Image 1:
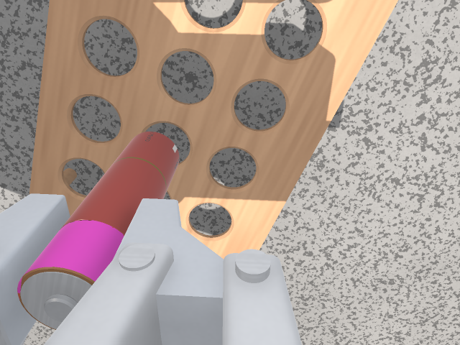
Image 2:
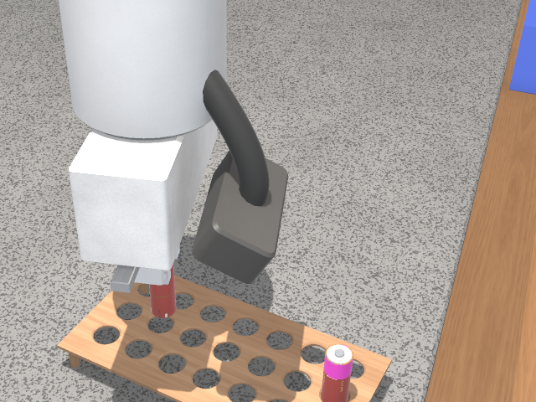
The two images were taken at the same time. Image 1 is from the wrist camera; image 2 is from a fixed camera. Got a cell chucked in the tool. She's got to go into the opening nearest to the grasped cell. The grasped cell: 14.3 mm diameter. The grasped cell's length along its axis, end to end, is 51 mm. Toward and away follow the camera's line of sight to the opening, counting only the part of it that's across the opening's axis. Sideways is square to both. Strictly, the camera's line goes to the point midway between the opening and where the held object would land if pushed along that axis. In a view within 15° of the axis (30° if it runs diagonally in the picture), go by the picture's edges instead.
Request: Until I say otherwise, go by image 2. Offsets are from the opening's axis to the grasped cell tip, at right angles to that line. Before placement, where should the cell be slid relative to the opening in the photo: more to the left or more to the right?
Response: It should be slid more to the left.
